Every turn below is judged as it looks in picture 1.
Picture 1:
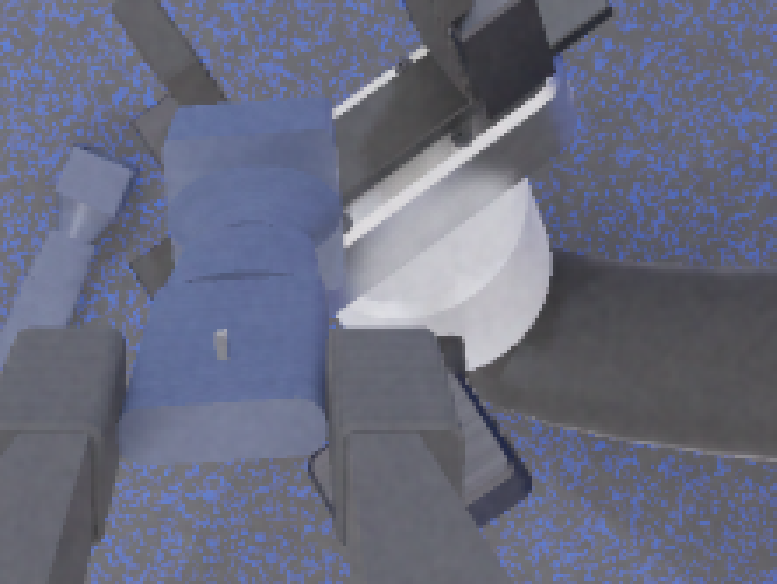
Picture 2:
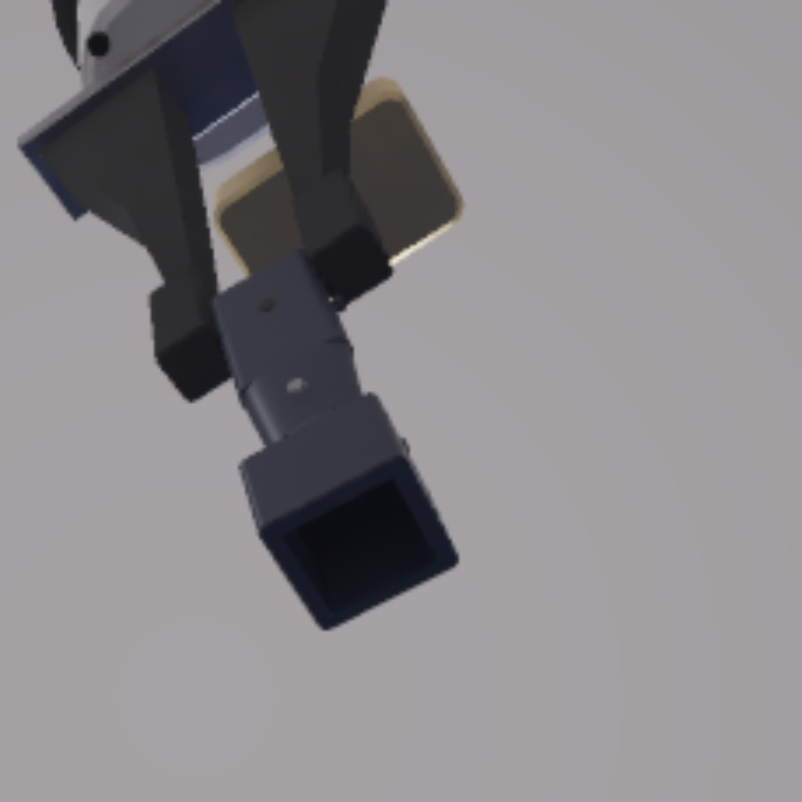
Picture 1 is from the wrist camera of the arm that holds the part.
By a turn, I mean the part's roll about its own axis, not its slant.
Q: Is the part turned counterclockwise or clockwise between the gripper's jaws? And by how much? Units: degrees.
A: 5.0° counterclockwise
